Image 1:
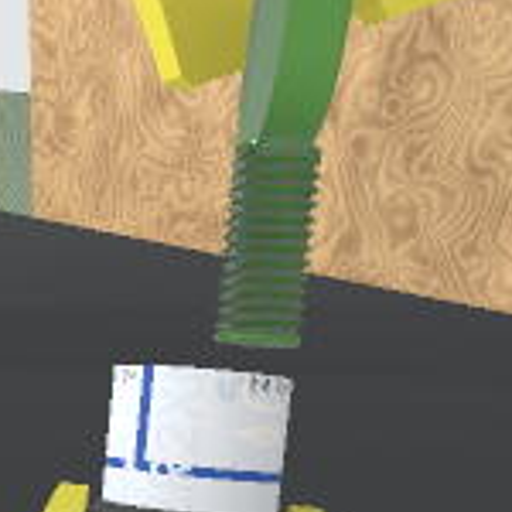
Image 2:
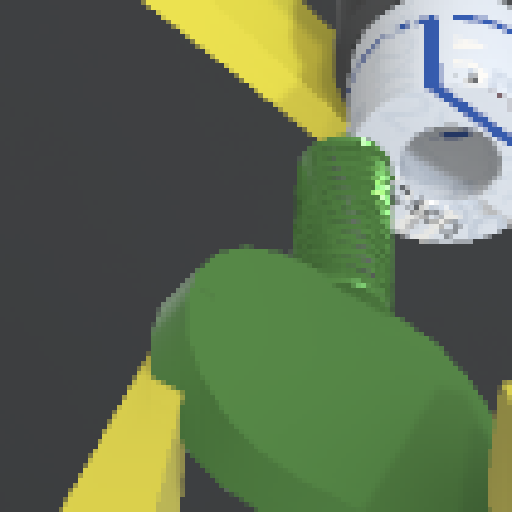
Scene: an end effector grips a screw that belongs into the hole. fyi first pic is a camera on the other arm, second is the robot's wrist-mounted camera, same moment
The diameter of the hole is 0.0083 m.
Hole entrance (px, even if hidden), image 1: (202, 373)
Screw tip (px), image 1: (256, 343)
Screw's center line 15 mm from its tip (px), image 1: (275, 174)
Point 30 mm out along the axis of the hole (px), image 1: (236, 57)
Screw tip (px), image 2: (345, 170)
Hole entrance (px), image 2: (448, 166)
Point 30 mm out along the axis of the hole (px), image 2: (454, 438)
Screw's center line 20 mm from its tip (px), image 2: (337, 343)
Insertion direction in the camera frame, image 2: [0.13, -0.72, 0.69]
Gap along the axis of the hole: 2.7 mm
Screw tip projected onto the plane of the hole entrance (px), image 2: (346, 149)
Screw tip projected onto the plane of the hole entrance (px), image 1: (253, 373)
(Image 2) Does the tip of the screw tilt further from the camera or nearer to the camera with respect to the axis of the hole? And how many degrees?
0.0°
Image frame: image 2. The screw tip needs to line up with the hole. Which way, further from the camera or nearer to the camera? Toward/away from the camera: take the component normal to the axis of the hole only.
Further
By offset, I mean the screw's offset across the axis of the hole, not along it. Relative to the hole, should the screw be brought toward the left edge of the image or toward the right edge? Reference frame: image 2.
It should be brought toward the right edge.
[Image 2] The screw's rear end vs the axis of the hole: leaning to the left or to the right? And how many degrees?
0.0°
